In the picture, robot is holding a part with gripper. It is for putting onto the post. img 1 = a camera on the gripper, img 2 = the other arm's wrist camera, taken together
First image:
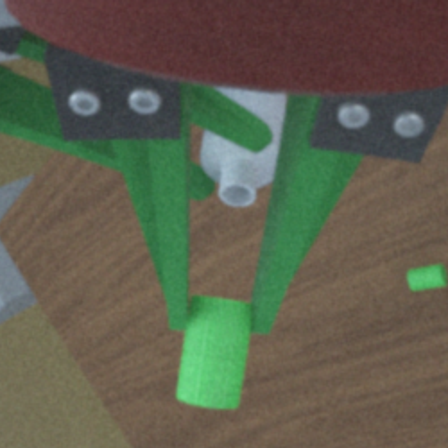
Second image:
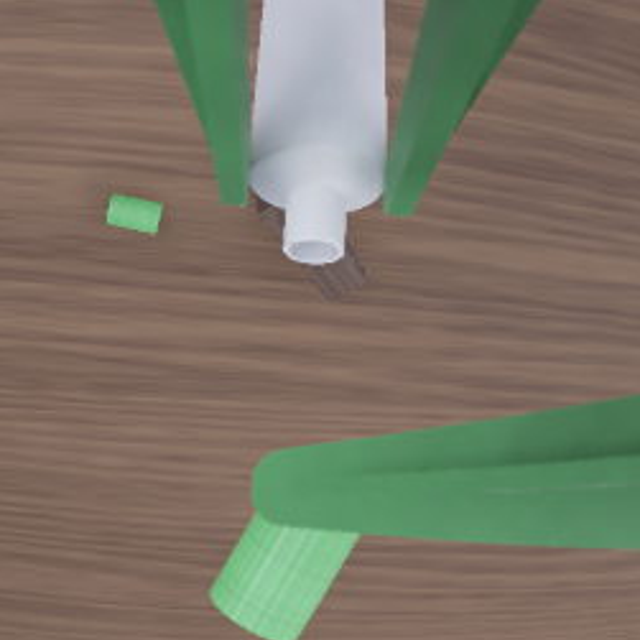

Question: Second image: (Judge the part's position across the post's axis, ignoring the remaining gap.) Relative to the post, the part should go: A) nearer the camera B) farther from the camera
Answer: B

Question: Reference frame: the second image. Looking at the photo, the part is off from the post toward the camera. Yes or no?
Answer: Yes

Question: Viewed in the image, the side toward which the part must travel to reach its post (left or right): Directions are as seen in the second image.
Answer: Left

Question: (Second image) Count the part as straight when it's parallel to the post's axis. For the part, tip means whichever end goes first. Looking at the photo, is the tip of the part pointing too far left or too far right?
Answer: It's pointing too far right.

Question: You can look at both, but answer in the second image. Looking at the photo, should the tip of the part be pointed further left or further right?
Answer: It should be pointed further left.

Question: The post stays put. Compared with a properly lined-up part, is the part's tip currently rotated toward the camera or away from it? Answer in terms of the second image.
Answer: The tip is rotated 14° toward the camera.

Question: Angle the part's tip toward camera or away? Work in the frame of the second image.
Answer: away
